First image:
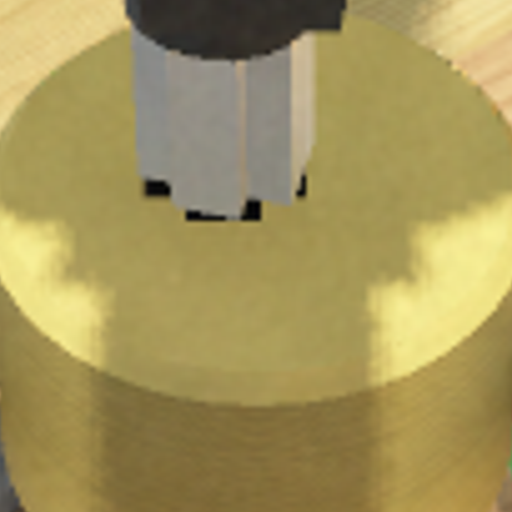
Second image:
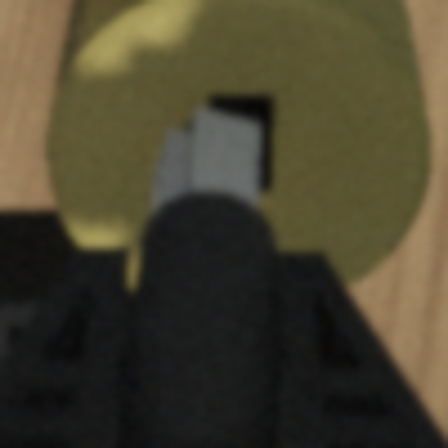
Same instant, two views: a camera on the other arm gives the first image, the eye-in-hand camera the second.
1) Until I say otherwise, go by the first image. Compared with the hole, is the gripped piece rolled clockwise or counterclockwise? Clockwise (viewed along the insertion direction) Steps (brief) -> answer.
Across its leading end, its midline runs from (151,147) to (303,176)
Matched to the hole, that would run from (148,162) to (305,161)
So it's rolled about 15° clockwise
=> Clockwise
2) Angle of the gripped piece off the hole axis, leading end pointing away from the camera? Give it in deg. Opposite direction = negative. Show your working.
Leading end at (226,161)
10 mm back along its center line: (224,56)
If it were straight, that would be at (225,54)
The difference has a component of 1.5 px towards the camera
At about 9.25 px/mm, that's 1.5 / 9.25 = 0.2 mm
Its back end leans asin(0.2 / 10) = 1° that way, so its leading end points away from the camera
=> 1
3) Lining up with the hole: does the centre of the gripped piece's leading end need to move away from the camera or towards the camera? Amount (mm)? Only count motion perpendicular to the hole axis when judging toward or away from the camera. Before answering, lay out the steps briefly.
The first image: leading end at (226,161), hole at (224,164)
The second image: leading end at (213,160), hole at (240,144)
Let g be the gap along the axis, d the offset away from the first image's camera, and s the offset to the right in the first image
s ≈ 0.1 mm
In the first image it looks 0.2 mm out along the axis: 0.73 g + 0.68 d = 0.2
In the second image it looks -2.8 mm across the axis (right is positive): 1.0 d = -2.8
Solving: g = 2.9 mm, d = -2.8 mm
=> Away, 2.8 mm
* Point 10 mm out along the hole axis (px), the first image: (223,60)
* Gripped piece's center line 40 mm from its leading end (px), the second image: (196,435)
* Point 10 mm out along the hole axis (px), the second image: (239,200)
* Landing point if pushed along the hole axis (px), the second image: (213,145)
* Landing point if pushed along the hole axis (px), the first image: (226,191)
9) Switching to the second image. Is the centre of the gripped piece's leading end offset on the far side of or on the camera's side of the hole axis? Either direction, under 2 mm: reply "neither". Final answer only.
neither
